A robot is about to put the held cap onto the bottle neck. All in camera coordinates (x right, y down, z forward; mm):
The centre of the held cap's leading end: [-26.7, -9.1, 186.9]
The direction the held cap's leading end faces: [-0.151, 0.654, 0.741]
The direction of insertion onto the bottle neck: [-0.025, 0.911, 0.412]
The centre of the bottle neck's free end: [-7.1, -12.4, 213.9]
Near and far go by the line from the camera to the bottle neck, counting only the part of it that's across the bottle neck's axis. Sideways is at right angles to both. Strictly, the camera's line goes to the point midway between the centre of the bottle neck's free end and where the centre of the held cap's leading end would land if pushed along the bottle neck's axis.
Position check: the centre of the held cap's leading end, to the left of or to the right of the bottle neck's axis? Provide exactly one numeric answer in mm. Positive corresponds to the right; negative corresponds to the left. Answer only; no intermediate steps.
-21.8
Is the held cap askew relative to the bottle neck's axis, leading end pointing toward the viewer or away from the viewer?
Away
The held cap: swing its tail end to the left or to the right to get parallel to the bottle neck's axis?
Left
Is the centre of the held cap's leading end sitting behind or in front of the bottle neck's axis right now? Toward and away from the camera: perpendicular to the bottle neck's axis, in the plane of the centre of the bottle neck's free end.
In front
